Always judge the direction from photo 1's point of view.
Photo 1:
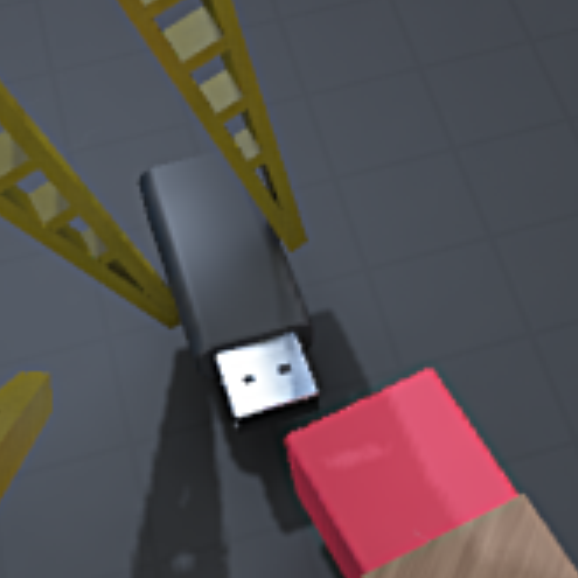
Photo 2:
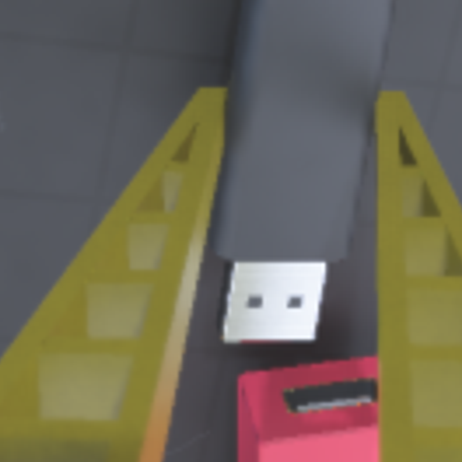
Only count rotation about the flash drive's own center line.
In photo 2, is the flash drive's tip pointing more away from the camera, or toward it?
Away
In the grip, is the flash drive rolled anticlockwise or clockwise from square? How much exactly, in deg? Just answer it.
Clockwise, 17°
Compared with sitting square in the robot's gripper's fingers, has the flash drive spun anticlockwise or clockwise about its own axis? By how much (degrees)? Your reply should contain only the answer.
Clockwise, 17°
